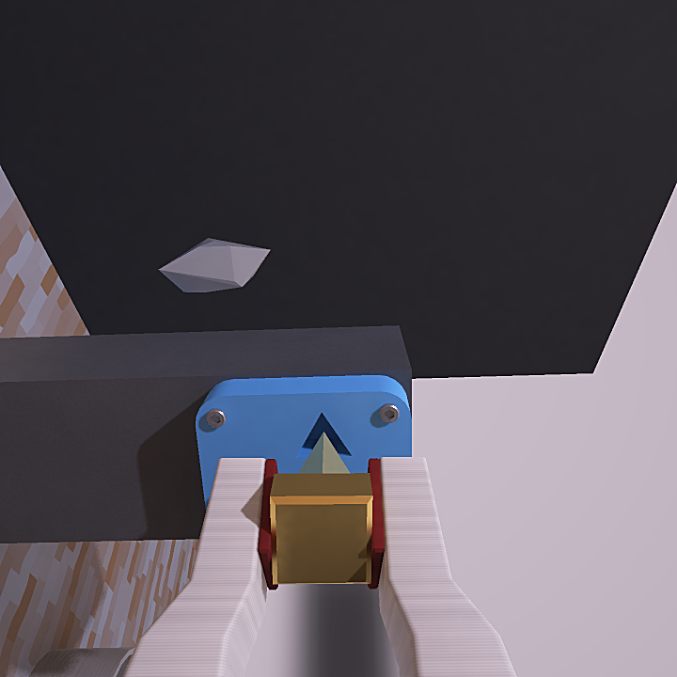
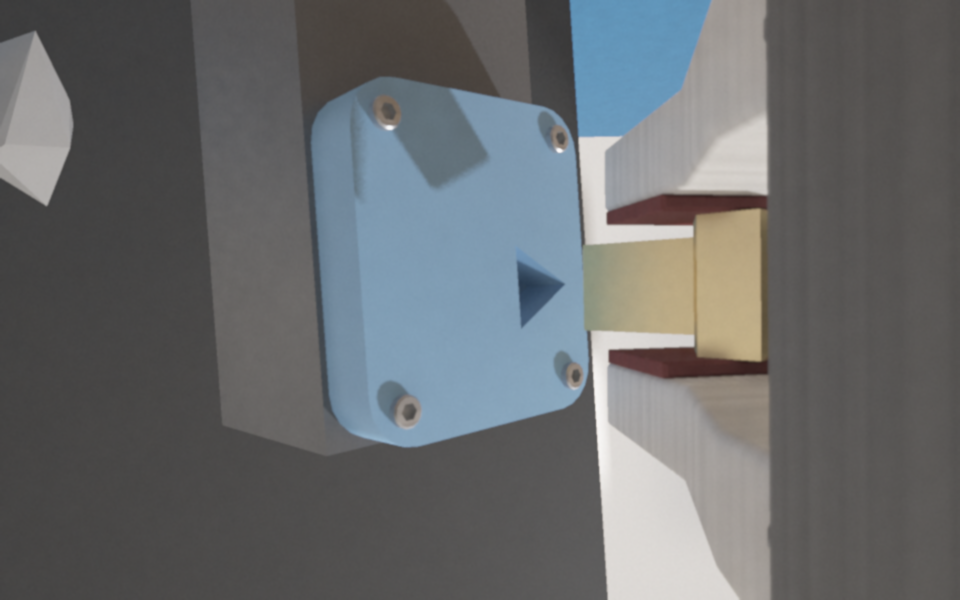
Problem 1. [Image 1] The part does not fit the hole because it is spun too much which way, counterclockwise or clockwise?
clockwise

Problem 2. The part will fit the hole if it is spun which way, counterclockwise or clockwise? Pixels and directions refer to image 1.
counterclockwise

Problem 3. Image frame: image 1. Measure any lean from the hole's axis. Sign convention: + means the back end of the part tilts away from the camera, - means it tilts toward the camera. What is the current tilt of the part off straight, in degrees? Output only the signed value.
-2.3

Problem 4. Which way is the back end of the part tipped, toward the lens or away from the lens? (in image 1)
Toward the lens

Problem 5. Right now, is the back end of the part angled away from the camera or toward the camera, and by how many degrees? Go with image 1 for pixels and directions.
Toward the camera, 2.3 degrees

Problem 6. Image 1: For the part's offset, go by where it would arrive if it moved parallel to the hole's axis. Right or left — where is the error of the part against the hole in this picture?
Right

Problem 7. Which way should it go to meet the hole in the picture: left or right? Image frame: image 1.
Left

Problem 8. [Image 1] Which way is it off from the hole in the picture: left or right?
Right

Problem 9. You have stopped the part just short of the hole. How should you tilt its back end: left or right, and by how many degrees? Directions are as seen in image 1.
Left, 1.6°

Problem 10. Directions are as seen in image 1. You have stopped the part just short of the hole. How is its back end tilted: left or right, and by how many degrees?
Right, 1.6°

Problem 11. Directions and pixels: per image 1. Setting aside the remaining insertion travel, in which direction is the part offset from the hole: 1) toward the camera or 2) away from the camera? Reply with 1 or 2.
1

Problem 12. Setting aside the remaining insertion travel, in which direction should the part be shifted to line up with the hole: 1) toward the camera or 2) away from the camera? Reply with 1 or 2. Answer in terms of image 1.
2
